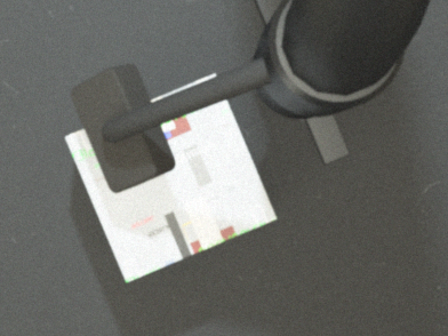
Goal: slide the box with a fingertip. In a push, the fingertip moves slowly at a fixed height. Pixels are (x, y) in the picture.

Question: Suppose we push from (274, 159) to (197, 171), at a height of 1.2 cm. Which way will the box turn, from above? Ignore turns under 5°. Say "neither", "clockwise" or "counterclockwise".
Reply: neither
